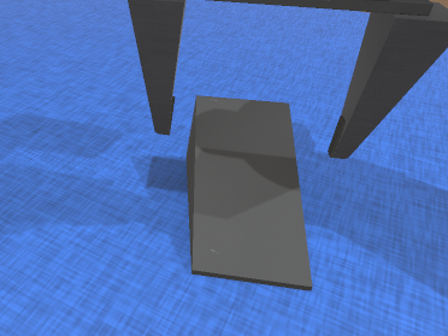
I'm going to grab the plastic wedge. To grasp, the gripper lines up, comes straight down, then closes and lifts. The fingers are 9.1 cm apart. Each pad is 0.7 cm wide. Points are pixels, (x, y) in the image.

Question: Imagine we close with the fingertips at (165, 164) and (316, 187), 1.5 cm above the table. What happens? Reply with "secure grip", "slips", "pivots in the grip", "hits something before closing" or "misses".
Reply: secure grip
